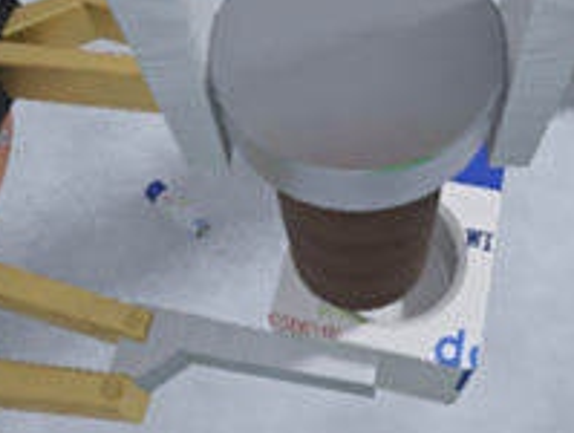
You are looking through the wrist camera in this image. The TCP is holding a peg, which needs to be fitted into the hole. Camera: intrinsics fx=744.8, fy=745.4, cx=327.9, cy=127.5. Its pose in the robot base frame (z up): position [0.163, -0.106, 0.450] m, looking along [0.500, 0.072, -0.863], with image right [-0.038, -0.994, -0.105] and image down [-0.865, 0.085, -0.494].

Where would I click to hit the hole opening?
(390, 251)

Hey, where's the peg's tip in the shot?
(359, 247)

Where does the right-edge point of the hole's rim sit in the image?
(459, 254)

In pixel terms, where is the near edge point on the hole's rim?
(389, 318)

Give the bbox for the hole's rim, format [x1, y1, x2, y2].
[323, 190, 459, 318]

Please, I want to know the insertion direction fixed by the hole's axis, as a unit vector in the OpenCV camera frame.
[0.04, 0.50, 0.87]

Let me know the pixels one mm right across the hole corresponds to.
4.4

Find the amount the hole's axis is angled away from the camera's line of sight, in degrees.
21°

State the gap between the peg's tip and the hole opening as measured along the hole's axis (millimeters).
3 mm

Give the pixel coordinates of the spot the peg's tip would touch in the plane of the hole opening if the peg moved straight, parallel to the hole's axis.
(359, 251)

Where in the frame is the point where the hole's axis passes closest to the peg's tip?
(391, 247)

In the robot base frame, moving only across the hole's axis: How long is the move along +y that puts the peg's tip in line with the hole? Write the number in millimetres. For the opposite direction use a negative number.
-7

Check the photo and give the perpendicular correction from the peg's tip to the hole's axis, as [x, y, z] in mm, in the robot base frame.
[-0.4, -7.0, -0.4]

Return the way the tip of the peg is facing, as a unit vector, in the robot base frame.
[0.00, 0.06, -1.00]

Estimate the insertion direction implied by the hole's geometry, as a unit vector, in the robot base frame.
[0.00, 0.06, -1.00]

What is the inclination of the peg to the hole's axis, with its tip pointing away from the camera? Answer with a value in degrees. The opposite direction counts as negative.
0

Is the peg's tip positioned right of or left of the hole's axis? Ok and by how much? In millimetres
Left, 7 mm
